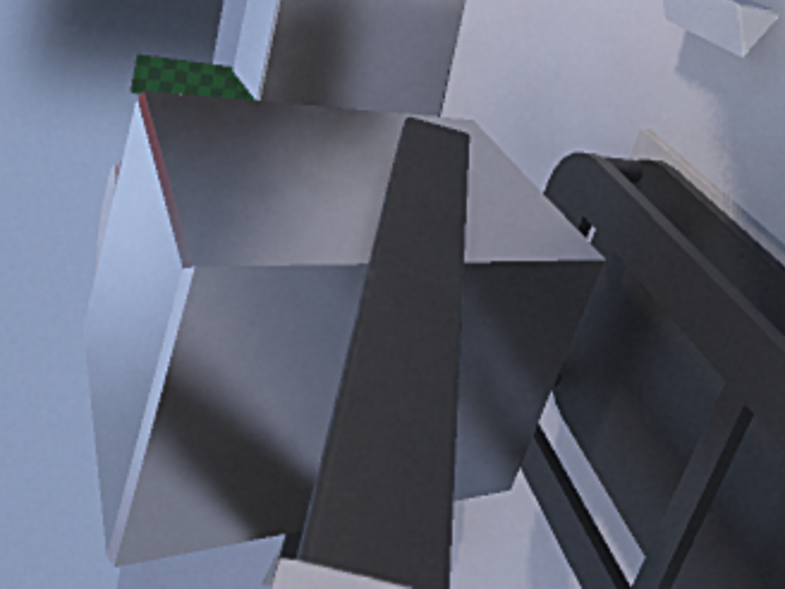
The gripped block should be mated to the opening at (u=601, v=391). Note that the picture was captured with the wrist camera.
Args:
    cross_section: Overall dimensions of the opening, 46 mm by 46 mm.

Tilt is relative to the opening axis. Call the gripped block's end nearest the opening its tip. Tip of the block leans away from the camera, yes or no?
Yes
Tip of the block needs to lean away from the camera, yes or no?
No
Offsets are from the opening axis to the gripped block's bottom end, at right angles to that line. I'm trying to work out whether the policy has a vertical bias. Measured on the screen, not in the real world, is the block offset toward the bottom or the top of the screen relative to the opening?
Top
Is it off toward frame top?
Yes
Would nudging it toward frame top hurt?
Yes
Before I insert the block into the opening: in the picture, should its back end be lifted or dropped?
Lifted
